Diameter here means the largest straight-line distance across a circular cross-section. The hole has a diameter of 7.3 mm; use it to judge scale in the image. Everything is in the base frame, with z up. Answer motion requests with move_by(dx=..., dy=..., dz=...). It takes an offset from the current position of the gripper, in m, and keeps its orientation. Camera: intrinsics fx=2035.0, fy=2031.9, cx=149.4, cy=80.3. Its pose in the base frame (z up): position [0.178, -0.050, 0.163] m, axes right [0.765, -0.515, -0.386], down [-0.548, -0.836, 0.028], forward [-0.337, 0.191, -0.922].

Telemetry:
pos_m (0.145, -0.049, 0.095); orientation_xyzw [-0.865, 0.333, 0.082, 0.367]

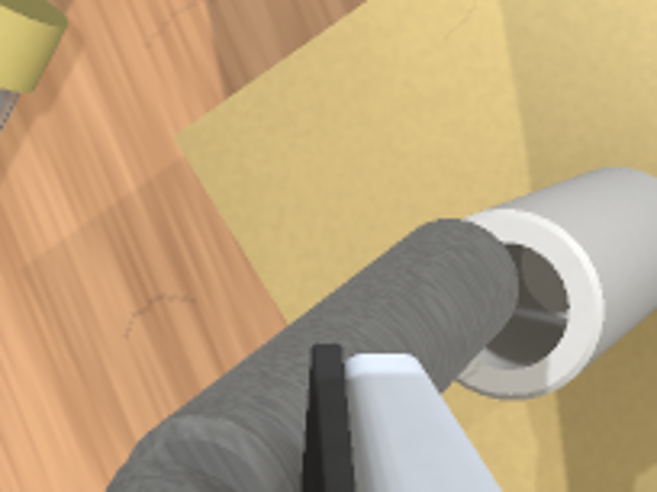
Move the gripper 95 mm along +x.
move_by(dx=0.095, dy=0.000, dz=0.000)
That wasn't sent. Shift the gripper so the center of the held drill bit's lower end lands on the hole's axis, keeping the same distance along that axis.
move_by(dx=-0.001, dy=-0.002, dz=0.000)
